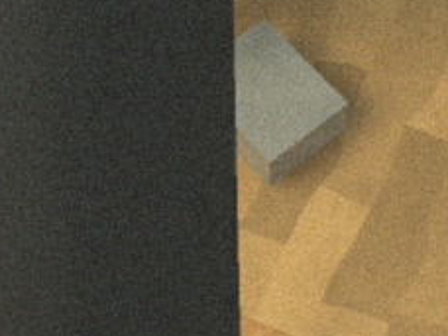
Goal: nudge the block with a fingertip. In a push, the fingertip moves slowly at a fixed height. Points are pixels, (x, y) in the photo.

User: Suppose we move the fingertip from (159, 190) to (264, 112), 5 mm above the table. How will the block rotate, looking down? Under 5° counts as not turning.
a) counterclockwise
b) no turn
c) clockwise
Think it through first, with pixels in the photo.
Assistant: In the photo, it goes mostly right.
The center of mass is at (266, 102). Projected to the push's height, it's at (266, 110).
The push's line passes through the center of mass.
Pushing right, through the center of mass, slides it with almost no turn.
Answer: b
